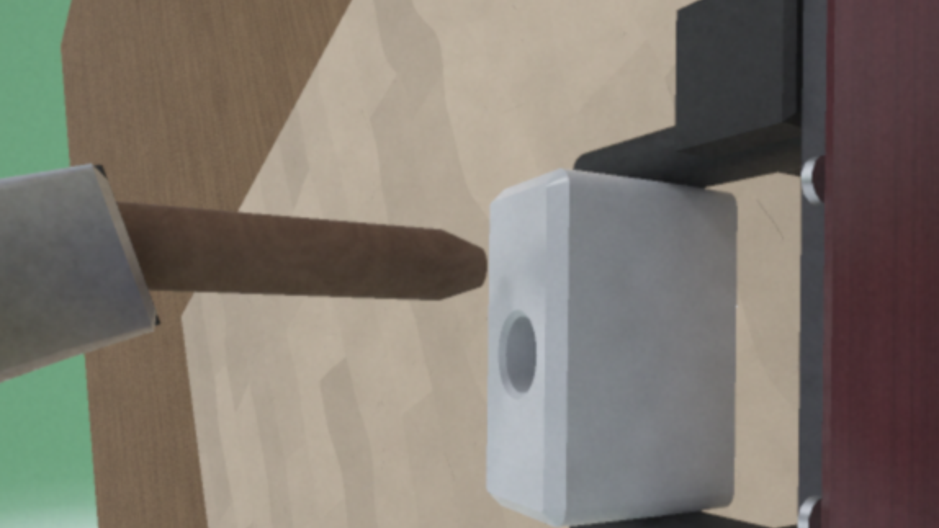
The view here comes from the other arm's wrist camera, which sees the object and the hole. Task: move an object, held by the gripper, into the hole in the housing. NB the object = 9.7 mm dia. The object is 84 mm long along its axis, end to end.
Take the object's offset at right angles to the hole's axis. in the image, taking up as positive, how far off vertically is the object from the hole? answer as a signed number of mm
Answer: +11.8 mm
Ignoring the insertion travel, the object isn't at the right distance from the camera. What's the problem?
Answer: It's too far from the camera.
